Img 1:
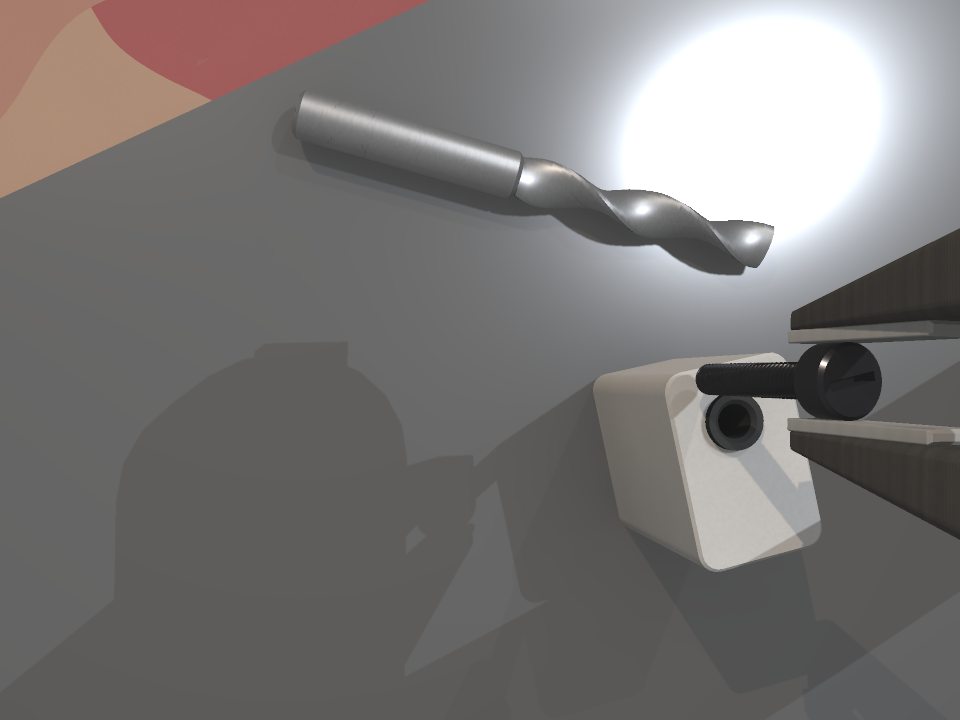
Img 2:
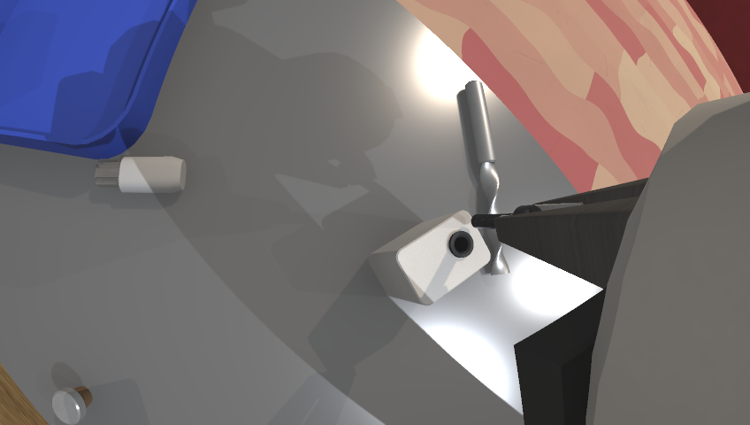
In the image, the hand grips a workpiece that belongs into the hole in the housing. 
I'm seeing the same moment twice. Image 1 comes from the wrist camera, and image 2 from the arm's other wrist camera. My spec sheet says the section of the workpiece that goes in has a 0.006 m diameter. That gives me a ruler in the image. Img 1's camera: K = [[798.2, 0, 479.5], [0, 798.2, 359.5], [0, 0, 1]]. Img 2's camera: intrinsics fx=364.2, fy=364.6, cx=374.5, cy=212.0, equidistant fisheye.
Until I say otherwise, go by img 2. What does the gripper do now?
Swing the workpiece's back end 7° toward the top of the picture, pivoting on its tip. Shift the workpiece 8.4 mm toward the bottom of the picture and 6.9 mm nearer to the camera. Then guide it straight in.
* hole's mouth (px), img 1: (736, 421)
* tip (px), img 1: (708, 379)
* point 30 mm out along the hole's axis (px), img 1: (829, 431)
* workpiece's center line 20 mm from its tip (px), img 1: (777, 380)
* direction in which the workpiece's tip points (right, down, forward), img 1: [-0.29, 0.01, 0.96]
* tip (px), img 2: (476, 221)
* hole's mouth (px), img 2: (462, 244)
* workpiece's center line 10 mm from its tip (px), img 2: (489, 221)
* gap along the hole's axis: 3.3 mm
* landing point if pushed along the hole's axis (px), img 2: (472, 222)
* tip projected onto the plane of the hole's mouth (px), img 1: (700, 379)
